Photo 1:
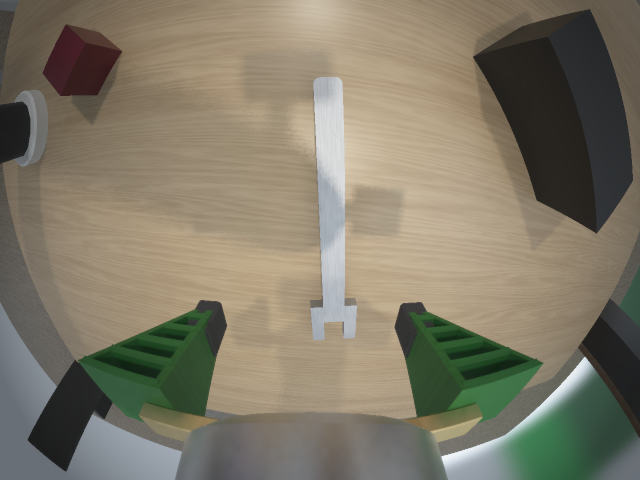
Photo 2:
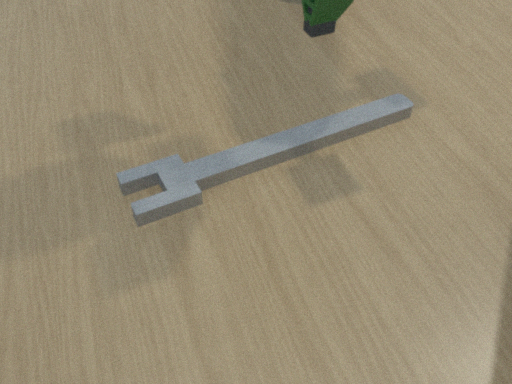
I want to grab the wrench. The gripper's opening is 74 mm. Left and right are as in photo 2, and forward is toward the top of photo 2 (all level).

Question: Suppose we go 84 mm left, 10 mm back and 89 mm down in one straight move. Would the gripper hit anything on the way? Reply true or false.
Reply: false
